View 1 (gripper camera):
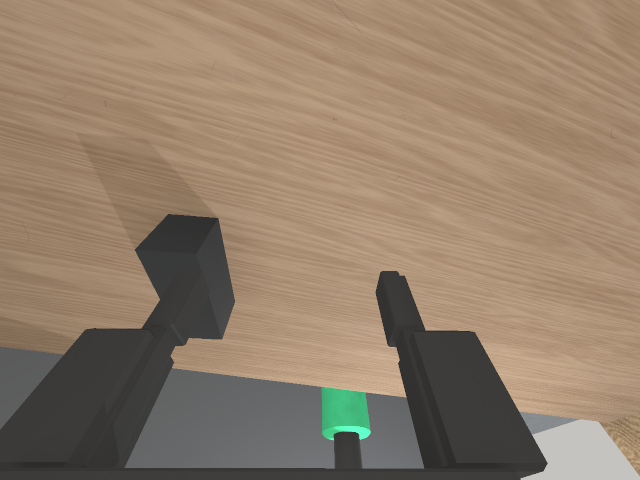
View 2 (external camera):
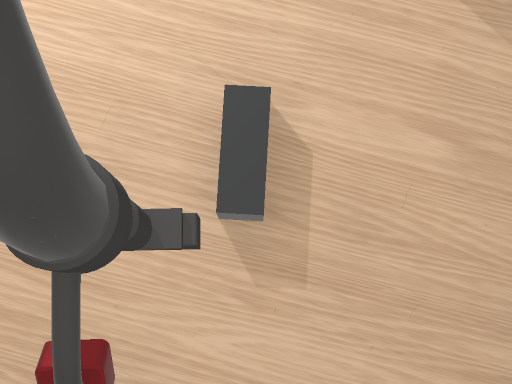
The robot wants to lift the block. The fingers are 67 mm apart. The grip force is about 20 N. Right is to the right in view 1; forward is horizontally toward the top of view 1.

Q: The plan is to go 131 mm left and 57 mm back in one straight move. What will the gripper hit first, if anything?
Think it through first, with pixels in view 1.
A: Path of the gripper's tip: (292, 281) to (56, 352)
Height above the table: 78 mm to 78 mm
Nothing is in the way.
Answer: Nothing
